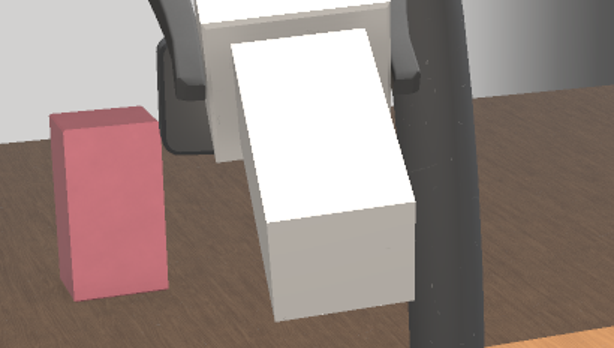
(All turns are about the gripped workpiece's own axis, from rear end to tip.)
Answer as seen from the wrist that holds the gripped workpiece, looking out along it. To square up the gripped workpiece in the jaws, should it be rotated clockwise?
no
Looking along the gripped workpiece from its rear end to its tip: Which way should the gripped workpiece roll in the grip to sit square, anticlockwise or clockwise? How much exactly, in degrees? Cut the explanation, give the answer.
anticlockwise, 6°
